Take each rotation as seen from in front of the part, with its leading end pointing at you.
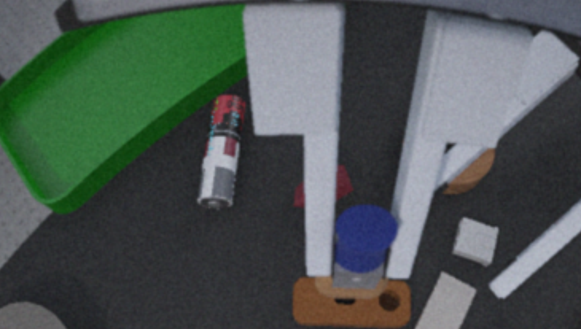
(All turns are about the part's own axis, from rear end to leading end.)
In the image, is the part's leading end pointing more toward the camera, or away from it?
away
